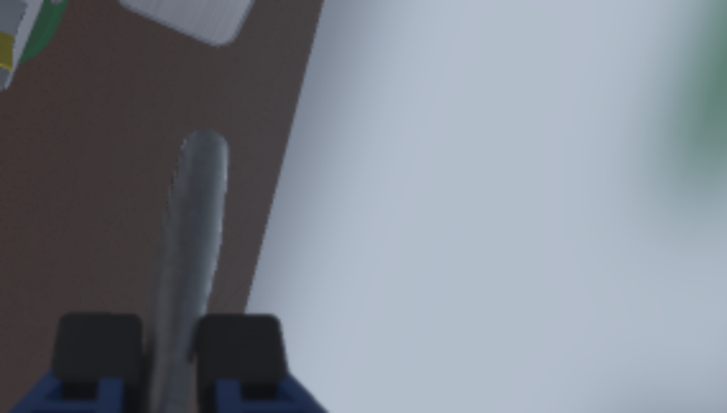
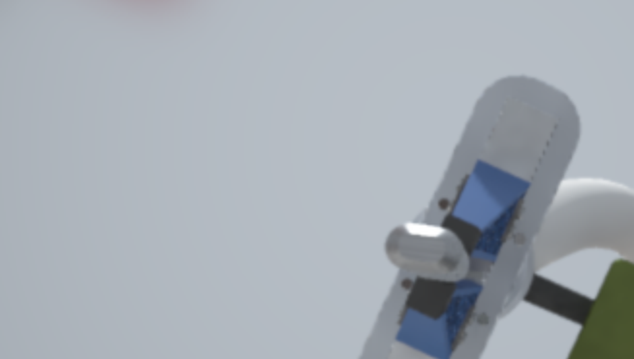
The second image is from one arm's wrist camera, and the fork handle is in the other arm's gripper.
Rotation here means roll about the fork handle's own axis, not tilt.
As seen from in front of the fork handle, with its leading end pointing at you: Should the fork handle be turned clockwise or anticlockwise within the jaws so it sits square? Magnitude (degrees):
clockwise, 17 degrees
